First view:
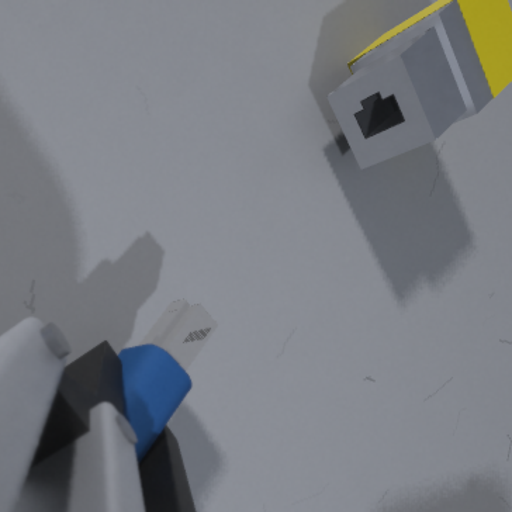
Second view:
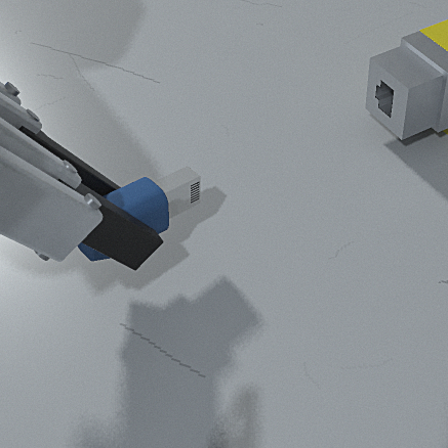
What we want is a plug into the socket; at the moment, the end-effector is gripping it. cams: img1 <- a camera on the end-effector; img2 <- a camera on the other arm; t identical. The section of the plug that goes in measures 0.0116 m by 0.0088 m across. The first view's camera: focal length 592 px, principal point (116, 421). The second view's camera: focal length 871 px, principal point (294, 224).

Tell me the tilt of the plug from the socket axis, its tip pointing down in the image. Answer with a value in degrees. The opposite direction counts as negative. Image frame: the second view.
-3
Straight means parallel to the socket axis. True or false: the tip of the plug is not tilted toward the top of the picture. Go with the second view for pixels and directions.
False
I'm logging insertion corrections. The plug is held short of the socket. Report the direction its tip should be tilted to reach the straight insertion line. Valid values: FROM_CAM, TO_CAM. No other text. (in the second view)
TO_CAM
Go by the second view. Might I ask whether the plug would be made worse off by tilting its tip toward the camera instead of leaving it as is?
No
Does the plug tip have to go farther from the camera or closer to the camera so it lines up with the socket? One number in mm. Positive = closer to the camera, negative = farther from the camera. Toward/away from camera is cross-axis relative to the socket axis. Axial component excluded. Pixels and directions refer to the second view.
-5
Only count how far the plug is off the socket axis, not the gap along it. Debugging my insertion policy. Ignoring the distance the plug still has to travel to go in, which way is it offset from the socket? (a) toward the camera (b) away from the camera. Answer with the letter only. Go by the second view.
a
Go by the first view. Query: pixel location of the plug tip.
(193, 317)
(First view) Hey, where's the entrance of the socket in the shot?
(378, 117)
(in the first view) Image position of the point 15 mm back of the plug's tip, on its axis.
(156, 367)
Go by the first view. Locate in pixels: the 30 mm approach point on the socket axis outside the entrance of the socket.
(313, 175)
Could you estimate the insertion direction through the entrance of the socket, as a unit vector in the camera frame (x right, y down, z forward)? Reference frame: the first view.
[0.69, -0.65, 0.32]
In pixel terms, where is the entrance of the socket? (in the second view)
(385, 99)
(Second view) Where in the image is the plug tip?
(194, 184)
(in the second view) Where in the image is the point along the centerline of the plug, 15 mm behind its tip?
(156, 202)
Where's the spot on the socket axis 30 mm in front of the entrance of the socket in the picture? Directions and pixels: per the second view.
(319, 126)
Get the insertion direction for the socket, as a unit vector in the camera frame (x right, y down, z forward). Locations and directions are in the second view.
[0.83, -0.38, 0.40]
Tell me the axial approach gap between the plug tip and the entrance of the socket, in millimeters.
83
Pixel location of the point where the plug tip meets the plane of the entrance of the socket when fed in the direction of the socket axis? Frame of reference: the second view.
(395, 101)
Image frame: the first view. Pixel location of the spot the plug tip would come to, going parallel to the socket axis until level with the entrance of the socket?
(394, 132)
